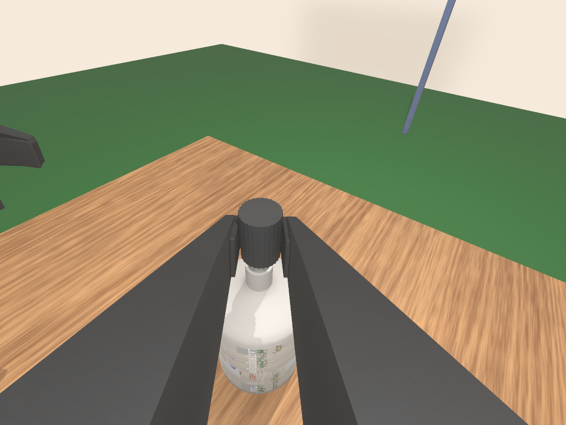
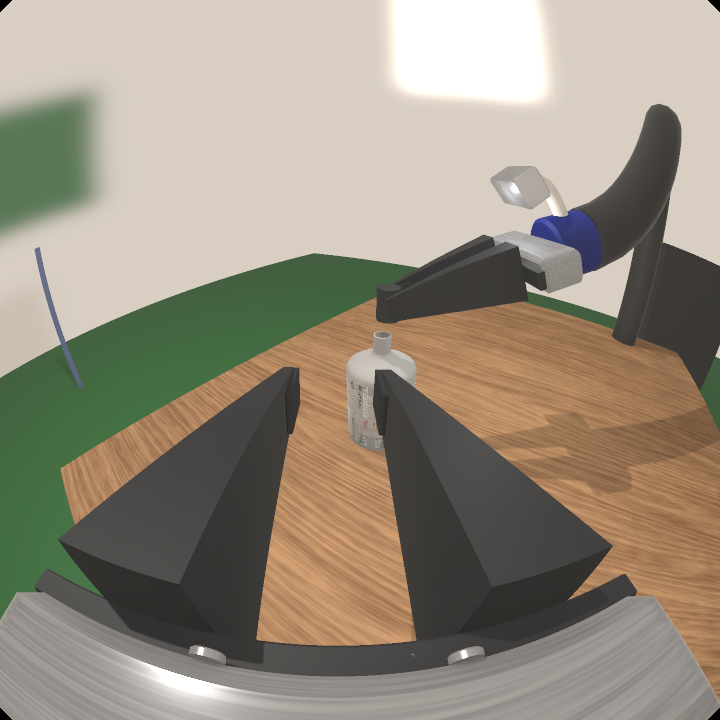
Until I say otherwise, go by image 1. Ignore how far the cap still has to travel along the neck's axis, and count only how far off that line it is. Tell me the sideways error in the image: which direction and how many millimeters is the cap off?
Right, 0.9 mm

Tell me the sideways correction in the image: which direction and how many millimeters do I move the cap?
Left, 0.9 mm

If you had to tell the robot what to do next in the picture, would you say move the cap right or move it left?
I'd say move it left.

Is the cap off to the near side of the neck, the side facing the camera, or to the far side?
near

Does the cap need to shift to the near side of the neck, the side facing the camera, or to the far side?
far

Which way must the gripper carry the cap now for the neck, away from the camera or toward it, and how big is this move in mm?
Away from the camera, 4.3 mm.
